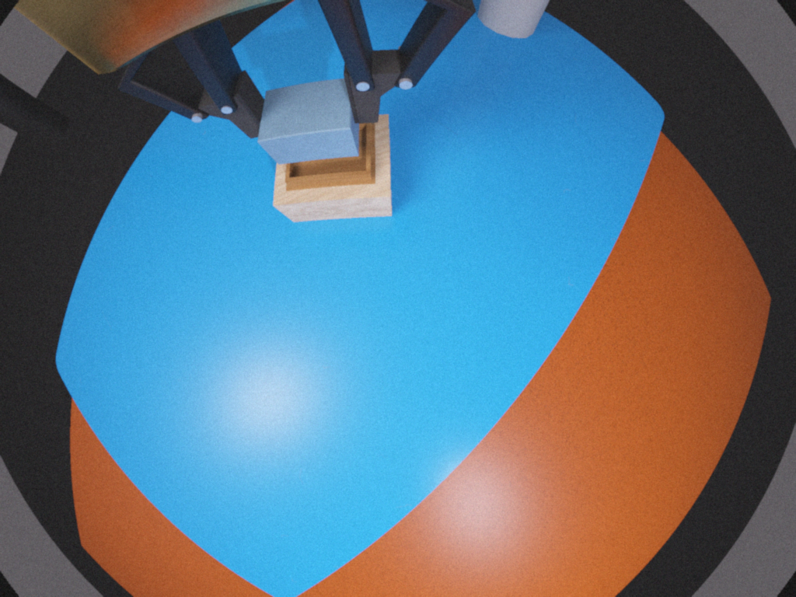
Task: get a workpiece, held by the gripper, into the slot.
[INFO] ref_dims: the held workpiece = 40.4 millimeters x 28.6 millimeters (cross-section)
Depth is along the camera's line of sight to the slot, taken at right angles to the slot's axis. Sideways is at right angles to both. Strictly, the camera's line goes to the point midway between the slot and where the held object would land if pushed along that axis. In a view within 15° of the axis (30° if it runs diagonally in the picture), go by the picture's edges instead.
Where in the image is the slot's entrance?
(327, 149)

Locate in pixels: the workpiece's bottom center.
(319, 135)

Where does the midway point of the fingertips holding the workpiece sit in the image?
(311, 116)

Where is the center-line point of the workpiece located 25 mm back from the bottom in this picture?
(305, 108)

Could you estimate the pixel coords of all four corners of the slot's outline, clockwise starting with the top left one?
(293, 131), (366, 123), (366, 170), (288, 177)

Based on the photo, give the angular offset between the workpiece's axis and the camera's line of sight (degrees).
33°

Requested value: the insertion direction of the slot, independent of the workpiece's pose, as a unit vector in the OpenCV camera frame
[0.00, 0.02, 1.00]

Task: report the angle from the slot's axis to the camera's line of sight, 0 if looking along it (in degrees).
32°

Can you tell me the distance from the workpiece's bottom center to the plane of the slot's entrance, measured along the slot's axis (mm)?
17.9 mm

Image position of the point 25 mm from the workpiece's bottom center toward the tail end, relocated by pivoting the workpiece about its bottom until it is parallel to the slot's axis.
(305, 107)

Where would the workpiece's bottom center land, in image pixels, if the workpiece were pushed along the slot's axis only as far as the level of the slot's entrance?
(326, 151)

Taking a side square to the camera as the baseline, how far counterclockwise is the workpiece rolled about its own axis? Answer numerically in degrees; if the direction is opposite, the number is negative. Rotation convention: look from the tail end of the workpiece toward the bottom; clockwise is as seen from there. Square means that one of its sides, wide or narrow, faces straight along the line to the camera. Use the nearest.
-25

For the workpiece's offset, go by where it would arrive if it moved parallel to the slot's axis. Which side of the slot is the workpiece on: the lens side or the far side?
the lens side
